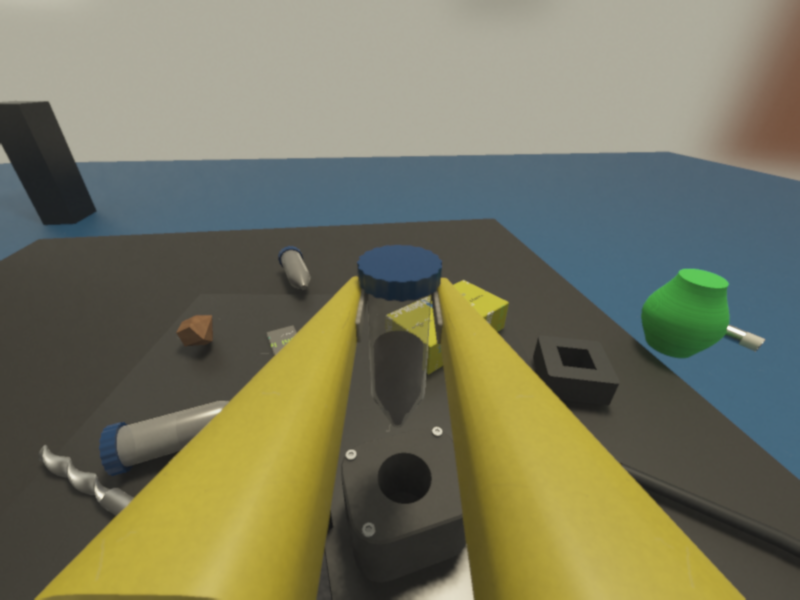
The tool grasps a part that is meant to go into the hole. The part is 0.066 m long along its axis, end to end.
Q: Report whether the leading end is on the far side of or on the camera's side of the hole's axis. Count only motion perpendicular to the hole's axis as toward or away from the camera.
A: Far side
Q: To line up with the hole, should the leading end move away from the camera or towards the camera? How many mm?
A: 5 mm towards
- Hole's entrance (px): x=404, y=476
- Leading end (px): x=397, y=422
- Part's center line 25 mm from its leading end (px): x=398, y=372
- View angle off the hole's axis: 32°
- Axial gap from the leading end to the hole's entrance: 25 mm
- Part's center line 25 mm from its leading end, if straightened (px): x=398, y=372
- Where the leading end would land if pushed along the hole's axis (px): x=396, y=464
